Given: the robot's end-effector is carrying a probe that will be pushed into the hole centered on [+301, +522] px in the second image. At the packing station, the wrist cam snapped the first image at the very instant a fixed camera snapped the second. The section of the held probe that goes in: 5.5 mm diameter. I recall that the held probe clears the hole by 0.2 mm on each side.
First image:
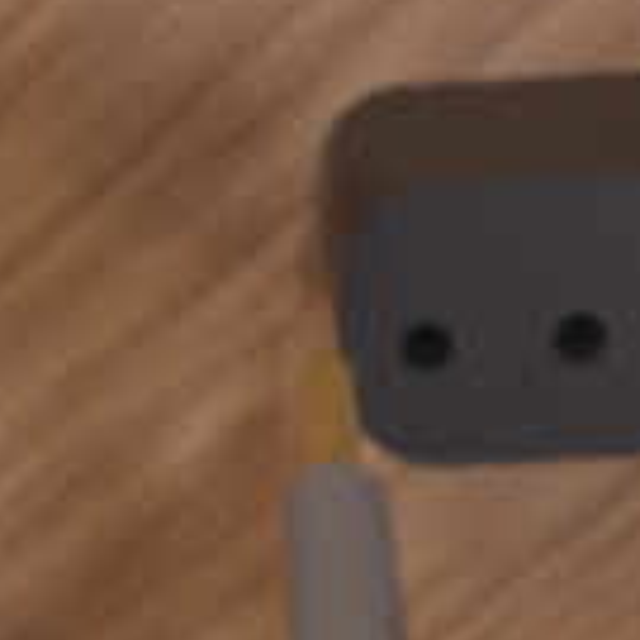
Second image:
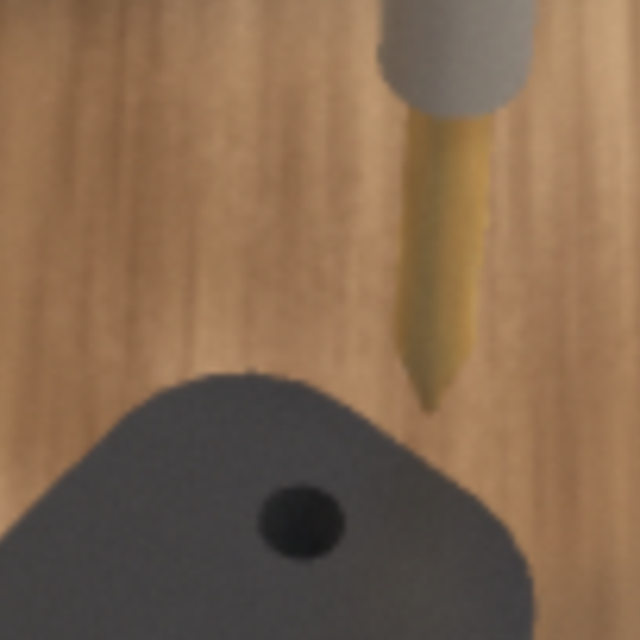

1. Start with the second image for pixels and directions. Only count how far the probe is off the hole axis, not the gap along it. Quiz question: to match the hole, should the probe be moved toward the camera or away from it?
Toward it

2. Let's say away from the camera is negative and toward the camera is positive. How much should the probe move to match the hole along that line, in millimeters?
+8.3 mm

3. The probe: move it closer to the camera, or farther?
Closer

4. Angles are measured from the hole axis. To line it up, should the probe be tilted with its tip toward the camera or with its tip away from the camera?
Tilt it 2° with its tip away from the camera.

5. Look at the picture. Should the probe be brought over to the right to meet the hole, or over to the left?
left
